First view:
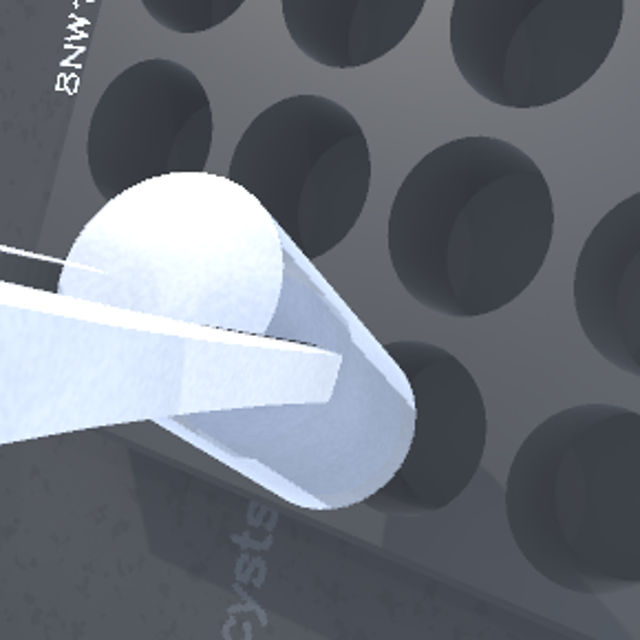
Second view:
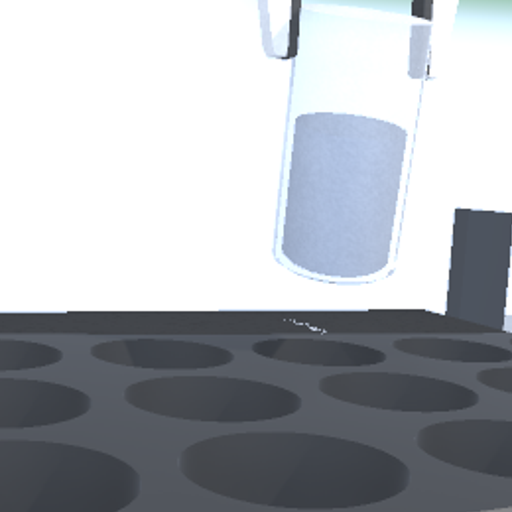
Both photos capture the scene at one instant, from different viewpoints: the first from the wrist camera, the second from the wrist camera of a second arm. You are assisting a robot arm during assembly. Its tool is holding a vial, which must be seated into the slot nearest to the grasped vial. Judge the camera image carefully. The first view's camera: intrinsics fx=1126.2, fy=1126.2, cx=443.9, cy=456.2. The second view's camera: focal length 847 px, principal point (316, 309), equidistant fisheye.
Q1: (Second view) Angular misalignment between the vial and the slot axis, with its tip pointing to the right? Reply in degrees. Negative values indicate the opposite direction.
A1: -3
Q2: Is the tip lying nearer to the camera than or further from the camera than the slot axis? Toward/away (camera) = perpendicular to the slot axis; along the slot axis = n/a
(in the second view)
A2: further
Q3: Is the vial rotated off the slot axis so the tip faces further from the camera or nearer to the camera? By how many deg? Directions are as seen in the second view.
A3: further, 17°
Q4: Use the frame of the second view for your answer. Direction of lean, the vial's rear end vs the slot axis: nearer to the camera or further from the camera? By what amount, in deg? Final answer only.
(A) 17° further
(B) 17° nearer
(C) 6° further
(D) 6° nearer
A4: B
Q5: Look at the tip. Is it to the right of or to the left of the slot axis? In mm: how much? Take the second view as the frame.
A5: right, 1.7 mm
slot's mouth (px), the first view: (404, 428)
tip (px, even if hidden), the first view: (332, 424)
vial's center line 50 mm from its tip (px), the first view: (181, 296)
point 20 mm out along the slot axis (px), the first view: (345, 423)
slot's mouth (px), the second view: (319, 351)
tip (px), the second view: (333, 261)
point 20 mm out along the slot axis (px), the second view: (325, 259)
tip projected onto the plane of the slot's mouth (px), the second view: (327, 350)
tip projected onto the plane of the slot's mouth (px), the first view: (391, 429)
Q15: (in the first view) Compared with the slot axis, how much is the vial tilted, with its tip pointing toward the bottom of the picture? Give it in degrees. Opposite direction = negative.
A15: +15
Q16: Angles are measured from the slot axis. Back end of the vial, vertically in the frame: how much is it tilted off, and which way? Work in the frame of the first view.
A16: 15°, up
